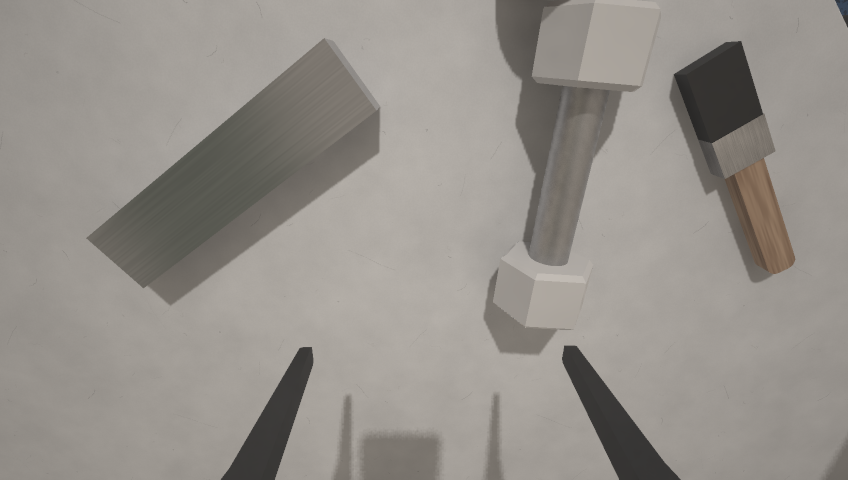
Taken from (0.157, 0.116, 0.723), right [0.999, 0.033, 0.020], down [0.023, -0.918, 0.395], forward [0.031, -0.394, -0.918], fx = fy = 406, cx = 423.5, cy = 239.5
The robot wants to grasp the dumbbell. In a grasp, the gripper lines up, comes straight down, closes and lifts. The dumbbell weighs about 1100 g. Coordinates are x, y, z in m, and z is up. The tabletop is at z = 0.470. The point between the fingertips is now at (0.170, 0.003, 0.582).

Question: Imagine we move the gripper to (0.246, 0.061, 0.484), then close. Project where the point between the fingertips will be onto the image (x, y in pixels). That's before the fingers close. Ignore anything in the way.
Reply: (561, 170)

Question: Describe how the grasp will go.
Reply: It's held firmly, and lifts cleanly.
